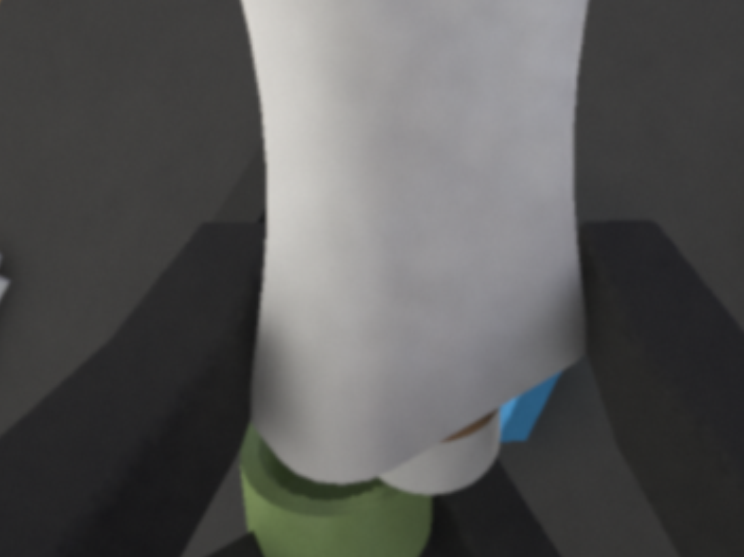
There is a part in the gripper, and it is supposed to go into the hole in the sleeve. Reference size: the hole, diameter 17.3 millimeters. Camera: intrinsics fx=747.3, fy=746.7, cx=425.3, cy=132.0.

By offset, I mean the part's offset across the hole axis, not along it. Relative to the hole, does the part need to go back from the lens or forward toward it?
Back from the lens, 2.5 mm.

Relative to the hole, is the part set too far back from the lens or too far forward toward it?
Too far forward toward the lens, 2.5 mm.

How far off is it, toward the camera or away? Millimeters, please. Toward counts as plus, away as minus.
+2.5 mm

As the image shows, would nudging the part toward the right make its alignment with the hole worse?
Yes
